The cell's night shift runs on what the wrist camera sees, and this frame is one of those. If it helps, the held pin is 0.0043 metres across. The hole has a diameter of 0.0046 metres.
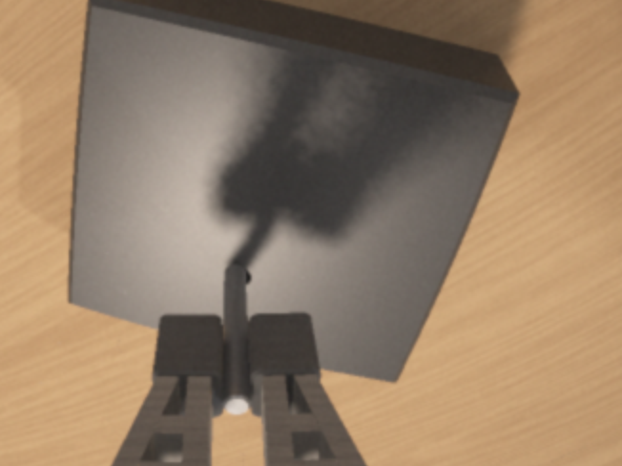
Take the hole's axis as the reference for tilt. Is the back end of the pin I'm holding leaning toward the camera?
Yes.

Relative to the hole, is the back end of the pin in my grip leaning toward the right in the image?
Yes

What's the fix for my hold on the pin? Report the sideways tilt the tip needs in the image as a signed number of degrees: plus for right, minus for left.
9°

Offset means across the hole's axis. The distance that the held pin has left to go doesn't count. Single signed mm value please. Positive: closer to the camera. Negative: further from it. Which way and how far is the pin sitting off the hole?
1

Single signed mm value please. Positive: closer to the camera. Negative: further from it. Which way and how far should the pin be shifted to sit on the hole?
-1

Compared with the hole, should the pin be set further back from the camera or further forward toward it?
Further back

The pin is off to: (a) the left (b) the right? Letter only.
a

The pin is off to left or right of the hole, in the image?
Left

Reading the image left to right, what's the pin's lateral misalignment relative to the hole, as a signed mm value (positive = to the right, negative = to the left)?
-1 mm
